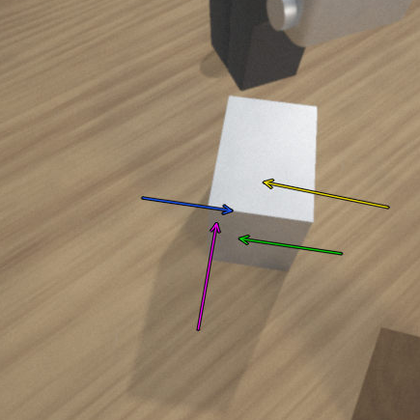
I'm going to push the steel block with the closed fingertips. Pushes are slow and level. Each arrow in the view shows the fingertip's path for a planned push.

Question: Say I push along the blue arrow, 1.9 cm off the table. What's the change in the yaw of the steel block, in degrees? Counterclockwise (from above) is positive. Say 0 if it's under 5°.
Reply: 31

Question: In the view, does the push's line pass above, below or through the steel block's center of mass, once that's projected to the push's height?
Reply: Below it

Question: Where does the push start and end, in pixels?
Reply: From (142, 197) to (231, 210)
